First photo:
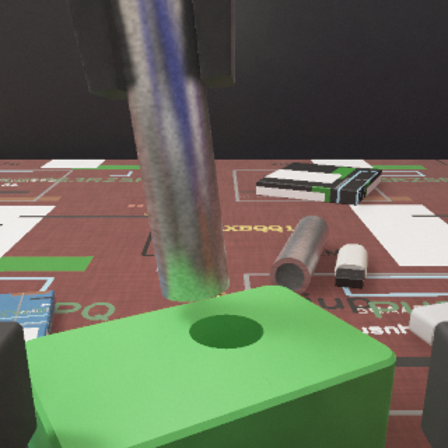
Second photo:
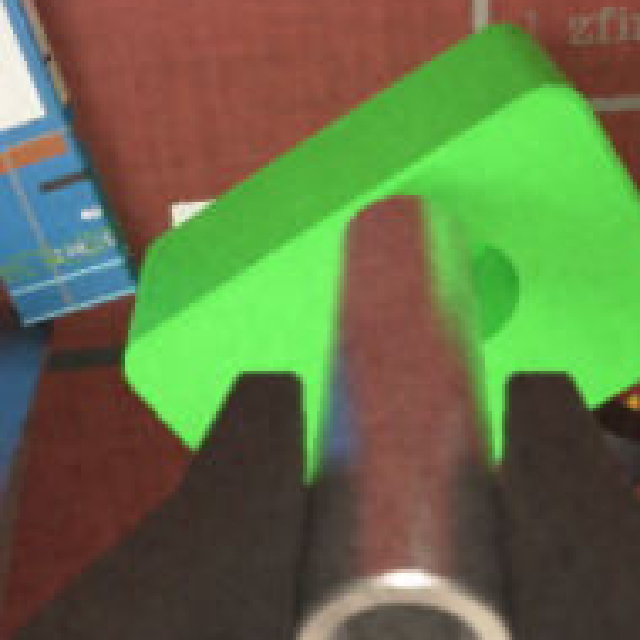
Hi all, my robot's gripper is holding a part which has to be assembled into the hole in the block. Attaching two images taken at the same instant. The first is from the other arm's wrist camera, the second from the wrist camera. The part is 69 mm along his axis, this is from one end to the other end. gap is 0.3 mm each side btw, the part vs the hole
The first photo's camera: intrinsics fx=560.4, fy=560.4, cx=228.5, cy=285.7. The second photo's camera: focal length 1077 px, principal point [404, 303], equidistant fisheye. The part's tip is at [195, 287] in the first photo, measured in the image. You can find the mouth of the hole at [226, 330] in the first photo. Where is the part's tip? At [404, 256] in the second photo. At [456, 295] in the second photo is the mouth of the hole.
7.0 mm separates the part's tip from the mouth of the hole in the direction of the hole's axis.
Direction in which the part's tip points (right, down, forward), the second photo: [0.00, -0.49, 0.87]
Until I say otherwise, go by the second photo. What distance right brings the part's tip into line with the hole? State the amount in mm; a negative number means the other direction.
5.4
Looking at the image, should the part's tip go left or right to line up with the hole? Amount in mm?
Right, 5.4 mm
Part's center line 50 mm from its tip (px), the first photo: [165, 82]
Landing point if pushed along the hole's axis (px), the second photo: [398, 233]
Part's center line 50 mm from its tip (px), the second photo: [404, 503]
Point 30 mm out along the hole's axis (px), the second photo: [496, 417]
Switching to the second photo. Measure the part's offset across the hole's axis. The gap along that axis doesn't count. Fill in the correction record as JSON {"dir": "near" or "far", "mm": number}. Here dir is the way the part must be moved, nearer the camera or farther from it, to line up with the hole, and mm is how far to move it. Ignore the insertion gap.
{"dir": "far", "mm": 12.2}
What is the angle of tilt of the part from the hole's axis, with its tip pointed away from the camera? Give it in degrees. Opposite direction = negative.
1.8
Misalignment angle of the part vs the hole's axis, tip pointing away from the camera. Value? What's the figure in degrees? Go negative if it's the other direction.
1.8
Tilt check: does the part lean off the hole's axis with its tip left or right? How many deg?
Right, 6.4°
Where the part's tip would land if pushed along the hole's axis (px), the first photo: [196, 311]
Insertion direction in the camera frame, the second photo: [-0.12, -0.49, 0.87]
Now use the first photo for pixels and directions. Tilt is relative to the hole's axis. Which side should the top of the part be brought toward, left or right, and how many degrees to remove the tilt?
Right, 6.6°
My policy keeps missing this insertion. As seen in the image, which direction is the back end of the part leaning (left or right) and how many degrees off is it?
Left, 6.6 degrees
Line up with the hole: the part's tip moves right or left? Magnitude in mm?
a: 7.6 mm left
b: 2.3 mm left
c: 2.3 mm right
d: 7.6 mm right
d
